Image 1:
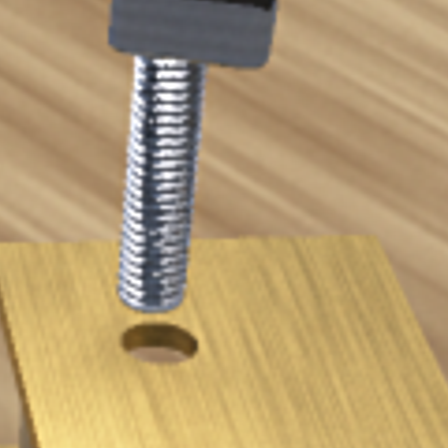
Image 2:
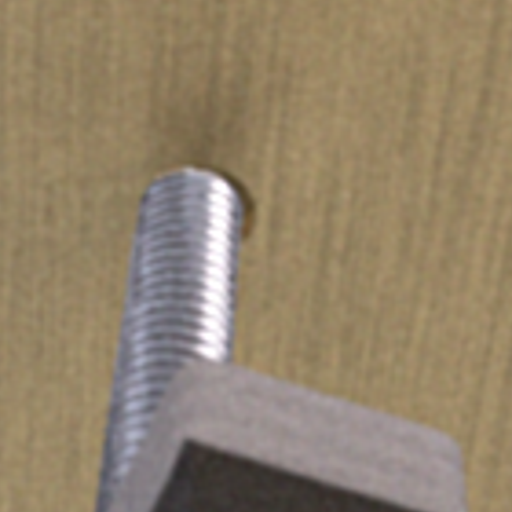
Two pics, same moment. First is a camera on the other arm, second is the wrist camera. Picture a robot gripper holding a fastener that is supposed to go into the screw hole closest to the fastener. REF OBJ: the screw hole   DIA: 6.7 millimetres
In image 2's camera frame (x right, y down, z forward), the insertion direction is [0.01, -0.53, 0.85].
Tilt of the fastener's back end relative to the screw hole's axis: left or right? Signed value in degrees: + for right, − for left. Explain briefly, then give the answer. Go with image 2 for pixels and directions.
Leading end at (190, 208)
10 mm back along its center line: (178, 321)
If it were straight, that would be at (180, 317)
The difference has a component of 1.8 px left
At about 19.03 px/mm, that's 1.8 / 19.03 = 0.1 mm
Its back end leans asin(0.1 / 10) = 1° that way, so its leading end points right
=> -1

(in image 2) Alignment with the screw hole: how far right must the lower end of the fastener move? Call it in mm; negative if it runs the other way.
0.6

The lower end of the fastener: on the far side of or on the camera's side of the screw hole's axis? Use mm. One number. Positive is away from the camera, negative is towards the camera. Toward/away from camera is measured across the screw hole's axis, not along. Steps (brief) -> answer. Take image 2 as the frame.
Image 2: leading end at (190, 208), screw hole at (199, 212)
Image 1: leading end at (150, 296), screw hole at (159, 343)
Let g be the gap along the axis, d the offset away from image 2's camera, and s the offset to the right in image 2
s ≈ -0.6 mm
In image 2 it looks -0.2 mm out along the axis: 0.58 g + 0.82 d = -0.2
In image 1 it looks 3.9 mm out along the axis: 0.84 g - 0.53 d + 0.13 s = 3.9
Solving: g = 3.2 mm, d = -2.5 mm
=> -2.5
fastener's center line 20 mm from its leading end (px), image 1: (169, 94)
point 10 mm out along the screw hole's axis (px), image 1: (169, 243)
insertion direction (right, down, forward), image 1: [-0.09, 0.86, 0.51]
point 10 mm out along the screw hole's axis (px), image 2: (191, 318)
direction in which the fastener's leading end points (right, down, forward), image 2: [0.02, -0.55, 0.83]
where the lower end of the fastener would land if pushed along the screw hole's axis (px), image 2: (193, 177)
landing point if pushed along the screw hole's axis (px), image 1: (147, 327)

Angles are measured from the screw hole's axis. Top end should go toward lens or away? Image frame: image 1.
away
